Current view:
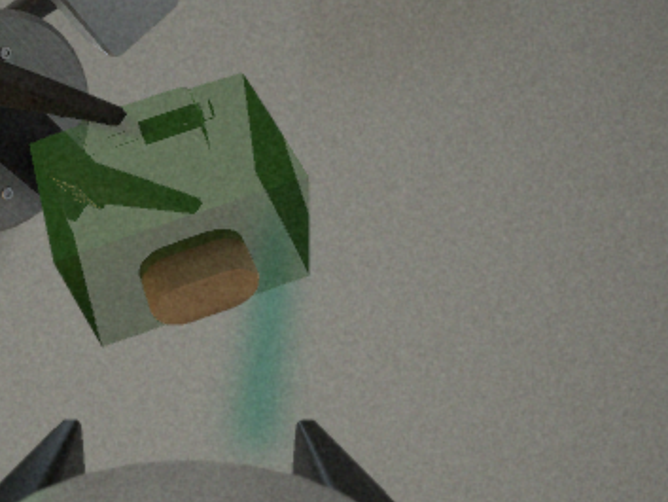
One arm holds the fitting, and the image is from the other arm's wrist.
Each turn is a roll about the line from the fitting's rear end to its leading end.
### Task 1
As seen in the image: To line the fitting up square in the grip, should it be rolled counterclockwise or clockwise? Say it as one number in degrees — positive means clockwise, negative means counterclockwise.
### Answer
-18
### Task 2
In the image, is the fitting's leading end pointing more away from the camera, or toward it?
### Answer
toward
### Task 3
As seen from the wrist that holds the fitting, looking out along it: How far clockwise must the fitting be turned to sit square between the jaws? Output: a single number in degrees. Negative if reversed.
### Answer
18
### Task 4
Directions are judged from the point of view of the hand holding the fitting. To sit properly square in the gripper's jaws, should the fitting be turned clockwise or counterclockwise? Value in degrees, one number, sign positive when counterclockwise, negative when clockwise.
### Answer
-18
